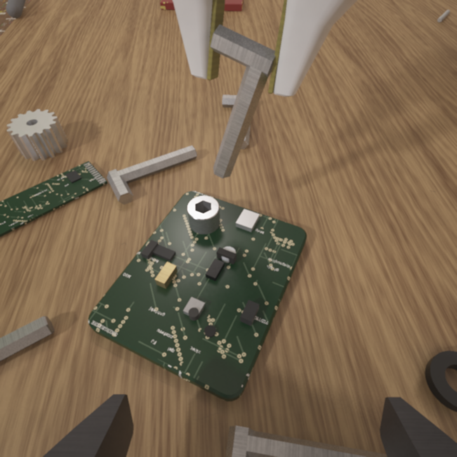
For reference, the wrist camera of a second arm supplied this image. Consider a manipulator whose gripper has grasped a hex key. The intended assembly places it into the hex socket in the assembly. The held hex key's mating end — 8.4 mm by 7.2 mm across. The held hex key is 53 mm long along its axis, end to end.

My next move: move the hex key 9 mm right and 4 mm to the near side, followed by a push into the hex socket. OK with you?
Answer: No. That move goes the wrong way. Swing the hex key's upper end 18° left and 3° to the near side, pivoting on its bottom. Turn it 2° clockwise, as seen from its upper end. Move the hex key 9 mm left and 4 mm to the near side. Then push it straight in.
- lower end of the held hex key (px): (221, 172)
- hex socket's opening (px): (203, 206)
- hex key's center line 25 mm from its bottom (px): (239, 122)
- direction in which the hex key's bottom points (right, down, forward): [-0.29, 0.65, 0.70]
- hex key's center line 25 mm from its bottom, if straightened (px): (219, 122)
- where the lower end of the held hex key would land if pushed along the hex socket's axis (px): (222, 200)
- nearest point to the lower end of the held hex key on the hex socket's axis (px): (200, 179)
